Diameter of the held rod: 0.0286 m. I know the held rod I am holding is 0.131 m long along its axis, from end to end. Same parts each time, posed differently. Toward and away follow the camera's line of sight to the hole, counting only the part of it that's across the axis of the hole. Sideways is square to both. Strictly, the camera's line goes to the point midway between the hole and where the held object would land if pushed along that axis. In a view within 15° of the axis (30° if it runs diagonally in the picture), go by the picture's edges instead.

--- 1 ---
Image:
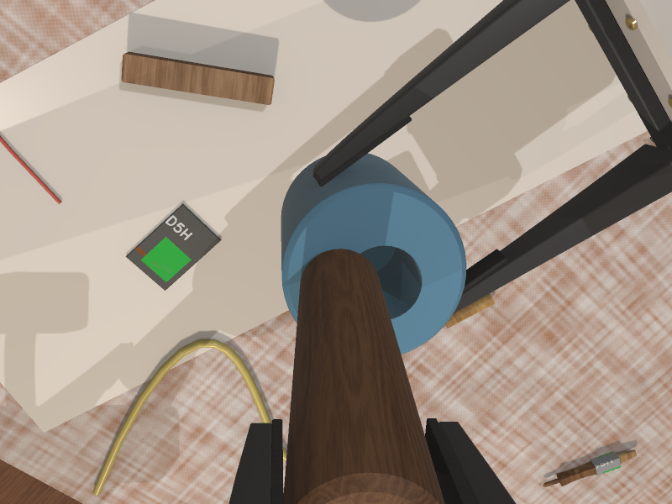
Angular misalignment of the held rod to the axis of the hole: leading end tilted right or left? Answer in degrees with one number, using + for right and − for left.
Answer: 3
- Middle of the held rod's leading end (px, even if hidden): (339, 285)
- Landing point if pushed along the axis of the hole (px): (339, 284)
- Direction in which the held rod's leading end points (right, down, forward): [-0.03, -0.28, 0.96]

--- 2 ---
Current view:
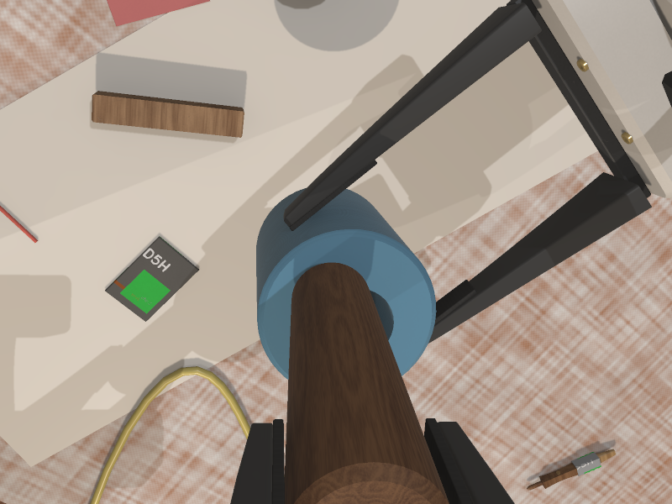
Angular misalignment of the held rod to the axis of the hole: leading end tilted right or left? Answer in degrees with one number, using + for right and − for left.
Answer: 3
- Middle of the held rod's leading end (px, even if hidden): (330, 299)
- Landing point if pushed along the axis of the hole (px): (329, 295)
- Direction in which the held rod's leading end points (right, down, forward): [-0.06, -0.23, 0.97]

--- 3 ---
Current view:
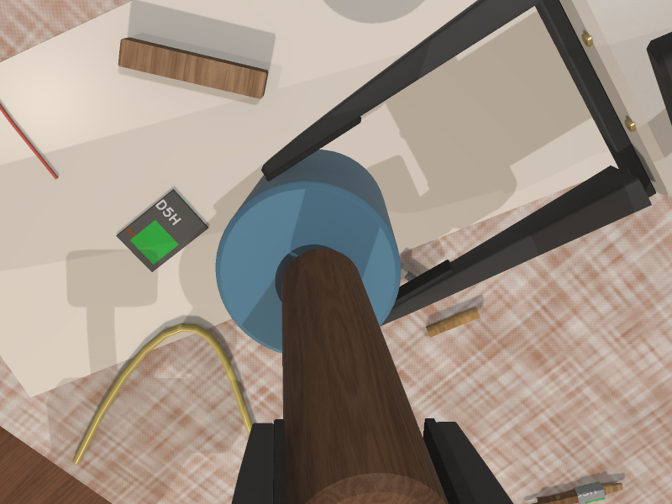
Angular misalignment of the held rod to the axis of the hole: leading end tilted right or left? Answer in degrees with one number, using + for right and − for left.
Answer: -6
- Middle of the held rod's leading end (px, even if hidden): (321, 284)
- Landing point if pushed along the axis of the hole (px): (321, 281)
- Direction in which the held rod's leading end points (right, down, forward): [-0.09, -0.29, 0.95]

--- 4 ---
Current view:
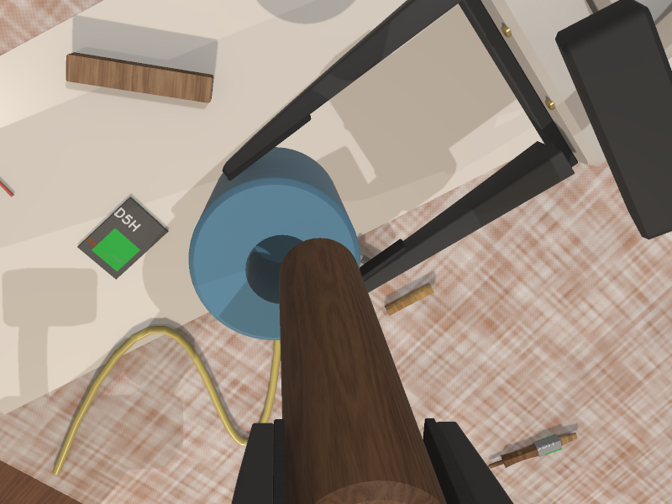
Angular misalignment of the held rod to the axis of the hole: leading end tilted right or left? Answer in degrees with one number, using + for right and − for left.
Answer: 0
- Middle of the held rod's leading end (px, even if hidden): (318, 274)
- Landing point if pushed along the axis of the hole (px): (314, 253)
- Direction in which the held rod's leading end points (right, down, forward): [-0.09, -0.32, 0.94]
